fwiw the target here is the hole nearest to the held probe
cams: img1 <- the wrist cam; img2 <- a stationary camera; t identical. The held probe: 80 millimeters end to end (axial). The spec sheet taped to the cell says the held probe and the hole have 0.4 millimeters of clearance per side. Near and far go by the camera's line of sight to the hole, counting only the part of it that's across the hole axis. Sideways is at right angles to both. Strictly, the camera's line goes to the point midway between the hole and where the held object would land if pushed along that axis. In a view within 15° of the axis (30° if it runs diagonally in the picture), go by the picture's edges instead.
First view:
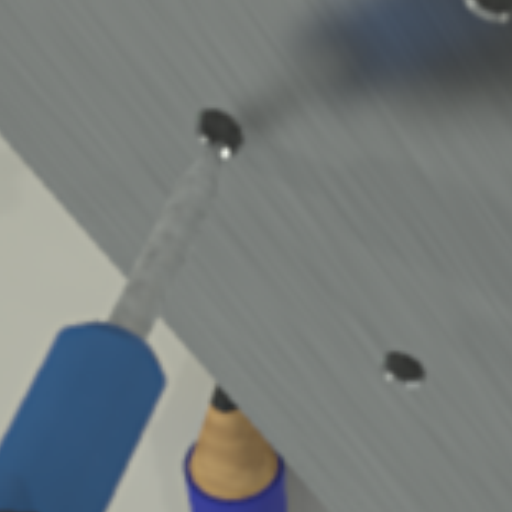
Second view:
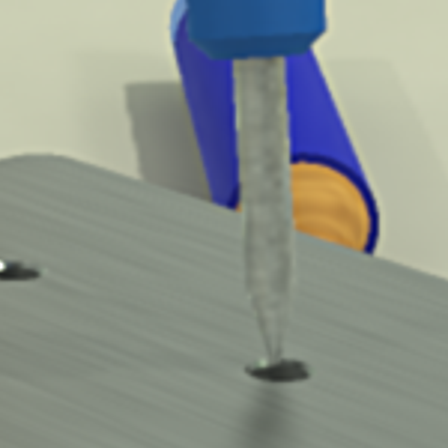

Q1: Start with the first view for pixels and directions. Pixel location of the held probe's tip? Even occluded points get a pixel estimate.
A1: [221, 142]
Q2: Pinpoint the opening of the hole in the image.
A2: [218, 132]
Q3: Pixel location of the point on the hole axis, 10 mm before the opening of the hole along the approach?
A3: [176, 185]
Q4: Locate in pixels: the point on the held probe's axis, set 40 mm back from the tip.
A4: [67, 449]
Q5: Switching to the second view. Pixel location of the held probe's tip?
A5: [275, 363]
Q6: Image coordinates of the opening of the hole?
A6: [279, 370]
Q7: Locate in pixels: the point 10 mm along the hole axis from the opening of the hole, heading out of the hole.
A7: [282, 263]
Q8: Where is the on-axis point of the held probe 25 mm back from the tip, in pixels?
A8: [259, 83]
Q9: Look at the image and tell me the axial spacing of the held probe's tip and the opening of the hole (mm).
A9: 0.2 mm
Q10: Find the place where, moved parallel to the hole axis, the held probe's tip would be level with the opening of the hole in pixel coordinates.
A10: [275, 366]
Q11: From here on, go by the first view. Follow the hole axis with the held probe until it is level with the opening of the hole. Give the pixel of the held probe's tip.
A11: [221, 141]
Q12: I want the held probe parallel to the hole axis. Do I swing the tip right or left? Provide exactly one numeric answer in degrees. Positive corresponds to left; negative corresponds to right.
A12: -10
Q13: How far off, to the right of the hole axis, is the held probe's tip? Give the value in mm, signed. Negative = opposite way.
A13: 0.9
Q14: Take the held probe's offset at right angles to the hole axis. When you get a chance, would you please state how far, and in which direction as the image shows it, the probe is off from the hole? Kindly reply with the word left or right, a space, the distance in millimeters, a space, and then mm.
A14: right 0.9 mm
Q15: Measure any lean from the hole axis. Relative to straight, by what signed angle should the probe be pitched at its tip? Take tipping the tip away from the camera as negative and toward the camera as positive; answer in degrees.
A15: -9°
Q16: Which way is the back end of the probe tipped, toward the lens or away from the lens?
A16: Away from the lens
